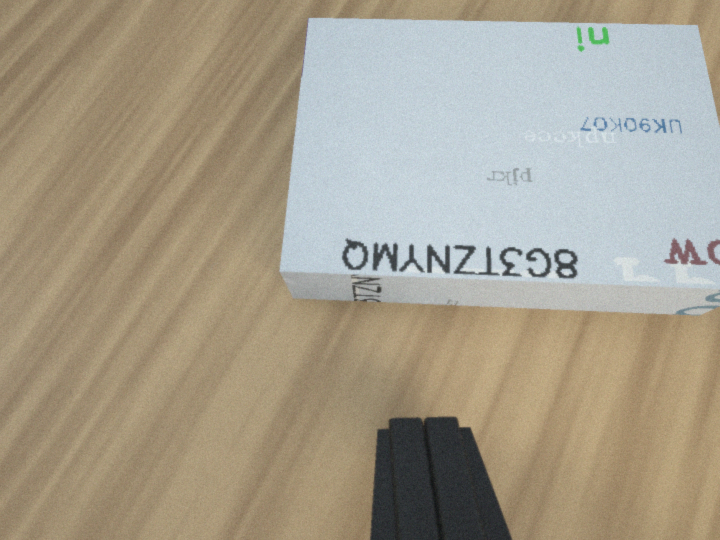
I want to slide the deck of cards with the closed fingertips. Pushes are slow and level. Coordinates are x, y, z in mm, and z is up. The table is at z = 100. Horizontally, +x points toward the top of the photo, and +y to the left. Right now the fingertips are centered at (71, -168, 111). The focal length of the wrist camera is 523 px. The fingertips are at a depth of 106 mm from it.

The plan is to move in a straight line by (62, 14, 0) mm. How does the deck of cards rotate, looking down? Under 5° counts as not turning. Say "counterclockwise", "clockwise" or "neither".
clockwise
